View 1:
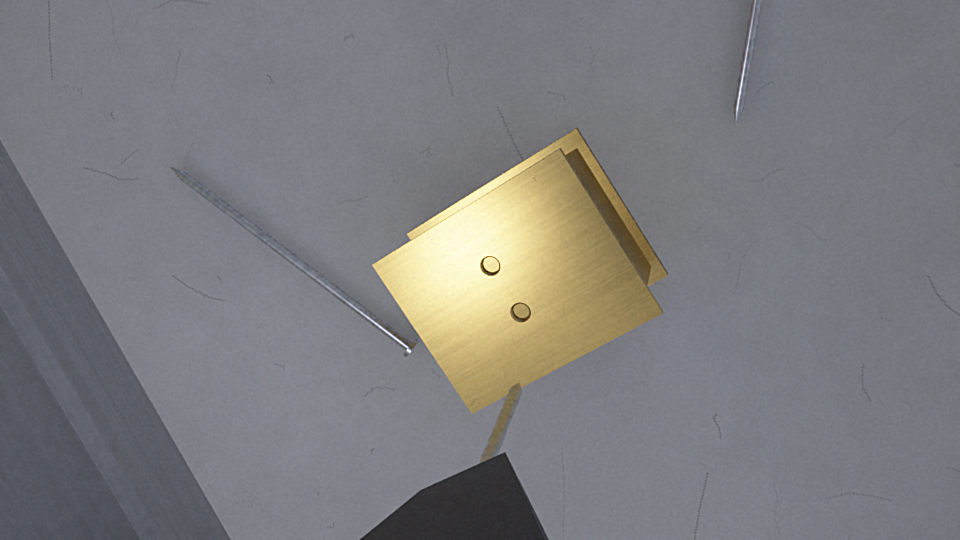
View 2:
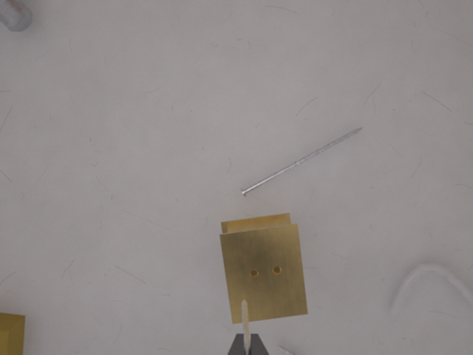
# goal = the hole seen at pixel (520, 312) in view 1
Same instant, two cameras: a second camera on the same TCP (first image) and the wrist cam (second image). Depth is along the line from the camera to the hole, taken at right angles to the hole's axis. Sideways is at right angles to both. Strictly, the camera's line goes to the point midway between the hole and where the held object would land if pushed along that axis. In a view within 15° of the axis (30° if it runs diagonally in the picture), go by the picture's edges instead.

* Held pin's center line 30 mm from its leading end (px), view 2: (246, 339)
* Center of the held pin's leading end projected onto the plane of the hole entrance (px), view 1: (541, 333)
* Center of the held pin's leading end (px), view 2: (244, 299)
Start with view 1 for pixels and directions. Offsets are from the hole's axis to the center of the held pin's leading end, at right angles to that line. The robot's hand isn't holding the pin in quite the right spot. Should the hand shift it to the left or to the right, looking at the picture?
It should shift it to the left.
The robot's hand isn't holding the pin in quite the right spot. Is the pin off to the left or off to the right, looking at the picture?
It's off to the right.
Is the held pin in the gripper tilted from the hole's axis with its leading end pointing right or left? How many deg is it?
Left, 1 deg
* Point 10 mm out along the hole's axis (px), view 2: (255, 281)
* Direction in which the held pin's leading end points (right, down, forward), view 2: [0.00, -0.15, 0.99]
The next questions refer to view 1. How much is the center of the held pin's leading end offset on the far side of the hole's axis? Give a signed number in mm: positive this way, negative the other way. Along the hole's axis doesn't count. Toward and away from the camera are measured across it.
+2.0
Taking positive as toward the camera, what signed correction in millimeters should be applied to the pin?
+2.0 mm
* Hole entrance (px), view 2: (254, 273)
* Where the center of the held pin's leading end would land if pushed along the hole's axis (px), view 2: (242, 277)
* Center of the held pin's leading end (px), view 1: (518, 383)
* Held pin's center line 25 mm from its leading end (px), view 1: (491, 451)
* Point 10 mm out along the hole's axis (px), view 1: (510, 330)
